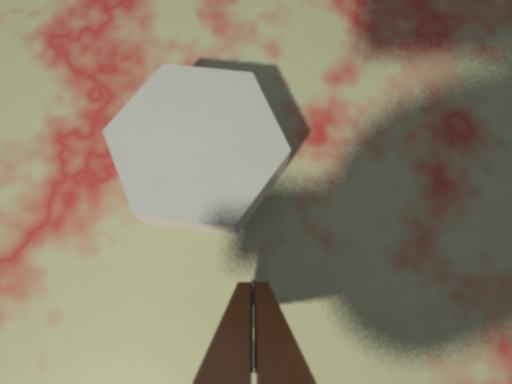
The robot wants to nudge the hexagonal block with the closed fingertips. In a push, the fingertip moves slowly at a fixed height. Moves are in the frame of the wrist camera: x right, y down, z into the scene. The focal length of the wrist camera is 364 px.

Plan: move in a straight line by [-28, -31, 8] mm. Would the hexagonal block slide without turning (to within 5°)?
No

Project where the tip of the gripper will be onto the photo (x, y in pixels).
[173, 206]
